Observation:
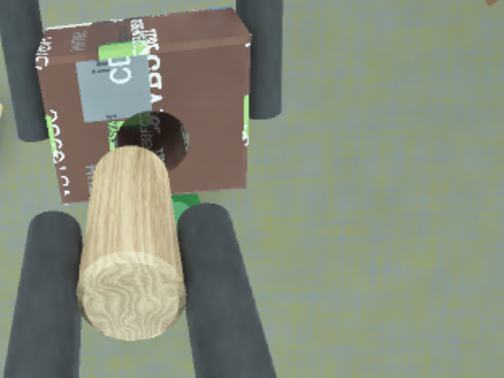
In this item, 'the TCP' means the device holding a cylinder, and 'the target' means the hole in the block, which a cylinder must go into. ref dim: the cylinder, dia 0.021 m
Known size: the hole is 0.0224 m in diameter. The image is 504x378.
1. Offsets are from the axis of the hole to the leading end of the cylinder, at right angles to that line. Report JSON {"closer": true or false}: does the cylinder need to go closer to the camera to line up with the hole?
{"closer": true}

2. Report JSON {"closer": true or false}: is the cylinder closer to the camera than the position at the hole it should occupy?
{"closer": false}

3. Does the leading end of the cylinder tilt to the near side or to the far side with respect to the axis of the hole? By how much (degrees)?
7° to the far side

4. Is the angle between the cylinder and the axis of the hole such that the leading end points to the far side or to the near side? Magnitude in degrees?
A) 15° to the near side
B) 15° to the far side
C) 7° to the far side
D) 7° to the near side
C
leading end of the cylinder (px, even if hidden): (130, 179)
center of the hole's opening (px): (151, 144)
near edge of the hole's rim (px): (149, 110)
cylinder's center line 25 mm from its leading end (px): (130, 222)
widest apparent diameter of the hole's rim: 75 px
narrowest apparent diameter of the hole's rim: 65 px
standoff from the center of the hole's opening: 1.50 cm
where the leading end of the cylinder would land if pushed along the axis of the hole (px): (129, 153)
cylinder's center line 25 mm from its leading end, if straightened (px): (132, 233)
